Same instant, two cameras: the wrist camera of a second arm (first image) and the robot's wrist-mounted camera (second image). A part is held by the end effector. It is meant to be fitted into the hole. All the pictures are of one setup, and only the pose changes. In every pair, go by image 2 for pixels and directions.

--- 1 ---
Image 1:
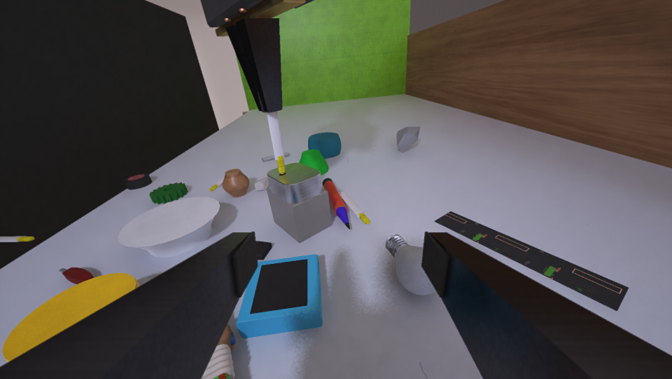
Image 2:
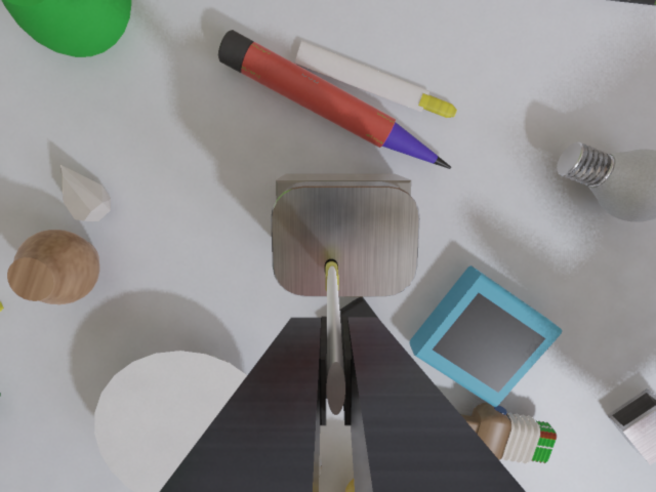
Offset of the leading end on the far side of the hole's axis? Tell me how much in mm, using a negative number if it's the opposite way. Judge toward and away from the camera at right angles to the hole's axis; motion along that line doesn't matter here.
-0.1

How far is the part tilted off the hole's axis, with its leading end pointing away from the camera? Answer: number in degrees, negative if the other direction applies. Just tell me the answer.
+2

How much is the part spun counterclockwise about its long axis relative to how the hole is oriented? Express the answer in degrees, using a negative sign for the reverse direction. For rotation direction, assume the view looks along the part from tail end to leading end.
0

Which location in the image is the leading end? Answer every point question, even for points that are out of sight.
(331,268)

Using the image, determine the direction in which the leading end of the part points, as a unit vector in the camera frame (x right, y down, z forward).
[0.00, -0.21, 0.98]

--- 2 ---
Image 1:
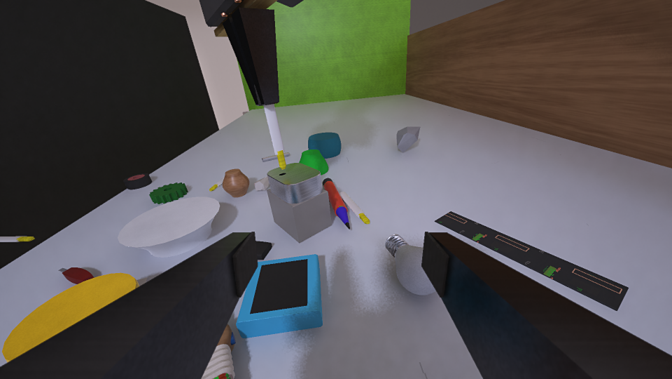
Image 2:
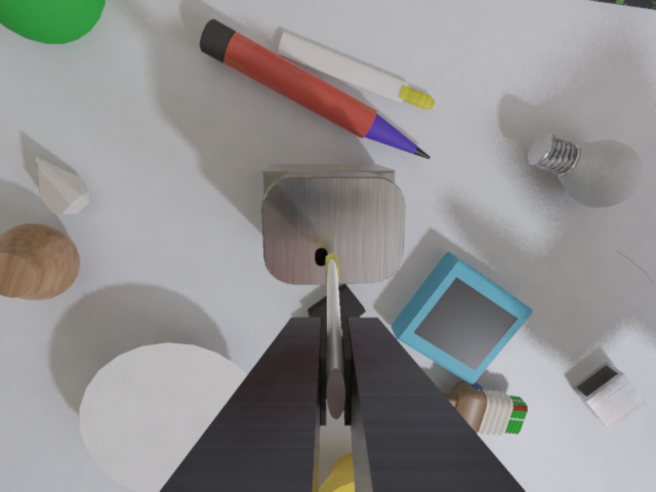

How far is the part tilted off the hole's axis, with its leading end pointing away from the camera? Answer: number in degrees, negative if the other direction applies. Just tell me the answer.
+1

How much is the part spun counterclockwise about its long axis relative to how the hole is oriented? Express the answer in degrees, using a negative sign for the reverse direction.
+1

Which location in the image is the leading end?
(331,260)

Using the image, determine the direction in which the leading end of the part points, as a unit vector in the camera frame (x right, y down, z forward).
[0.00, -0.26, 0.97]

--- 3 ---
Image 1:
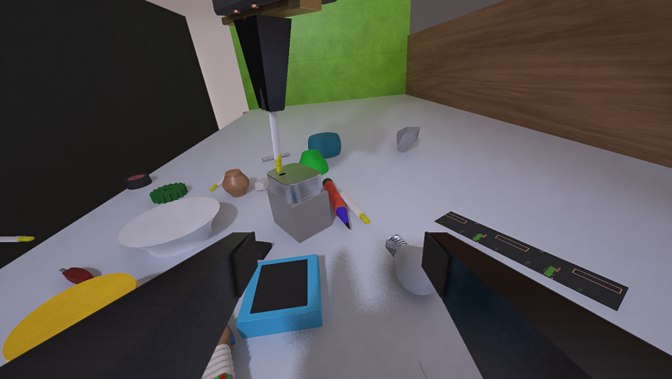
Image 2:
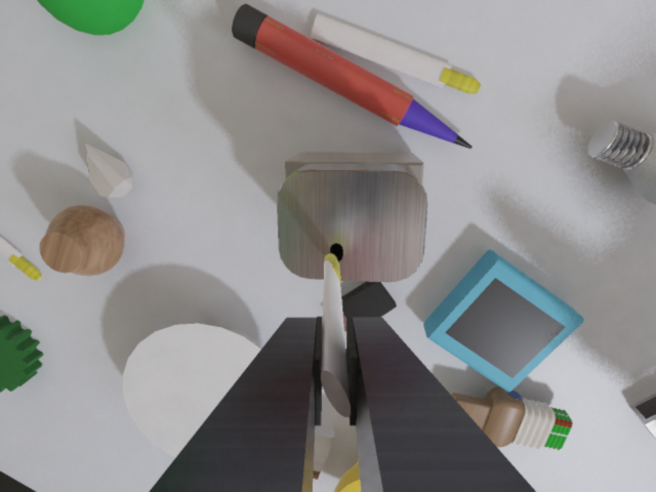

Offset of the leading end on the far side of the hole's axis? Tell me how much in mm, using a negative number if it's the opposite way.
+2.5

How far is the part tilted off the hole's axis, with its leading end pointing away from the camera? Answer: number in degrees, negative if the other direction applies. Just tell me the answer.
+4

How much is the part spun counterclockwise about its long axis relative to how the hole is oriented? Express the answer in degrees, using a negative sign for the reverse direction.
+25

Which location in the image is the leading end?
(331,260)

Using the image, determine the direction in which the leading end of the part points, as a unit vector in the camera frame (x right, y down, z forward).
[0.00, -0.26, 0.97]

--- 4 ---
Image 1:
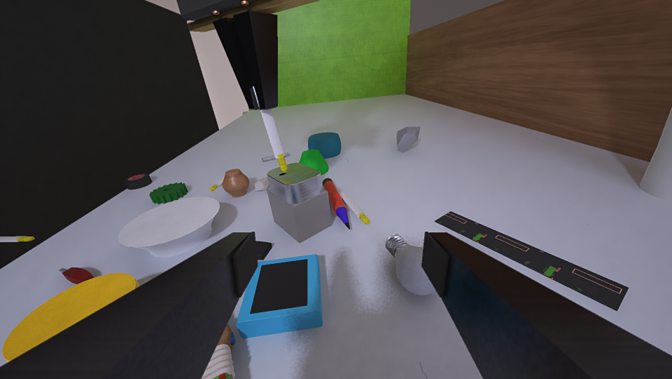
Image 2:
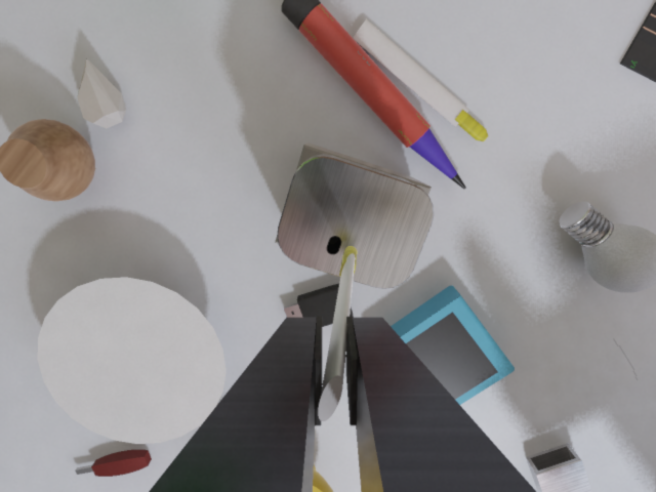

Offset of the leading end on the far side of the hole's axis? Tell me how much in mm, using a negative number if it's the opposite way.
+2.2

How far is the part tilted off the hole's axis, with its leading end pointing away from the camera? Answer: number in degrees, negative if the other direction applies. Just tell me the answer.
-2

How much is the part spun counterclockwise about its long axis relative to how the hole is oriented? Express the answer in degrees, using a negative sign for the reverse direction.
+1

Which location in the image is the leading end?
(350,252)

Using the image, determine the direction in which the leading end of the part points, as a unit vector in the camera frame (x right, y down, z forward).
[0.10, -0.31, 0.95]
